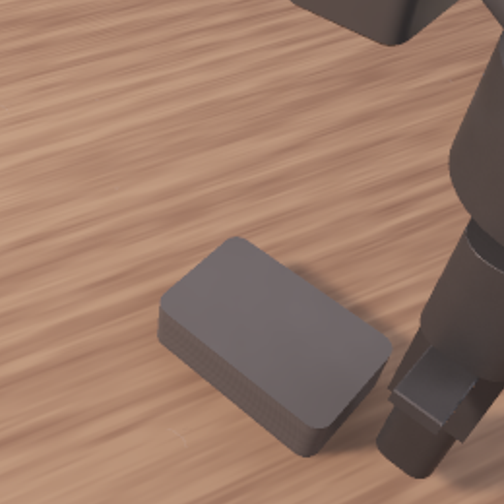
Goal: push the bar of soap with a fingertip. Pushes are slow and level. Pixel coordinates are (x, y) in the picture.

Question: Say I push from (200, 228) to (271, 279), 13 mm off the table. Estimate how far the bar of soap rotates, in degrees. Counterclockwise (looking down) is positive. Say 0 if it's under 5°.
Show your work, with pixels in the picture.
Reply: In the picture, it goes mostly right.
The center of mass is at (269, 340).
The push's line passes above the center of mass.
Pushing right, above the center of mass, turns it clockwise.
Answer: -17
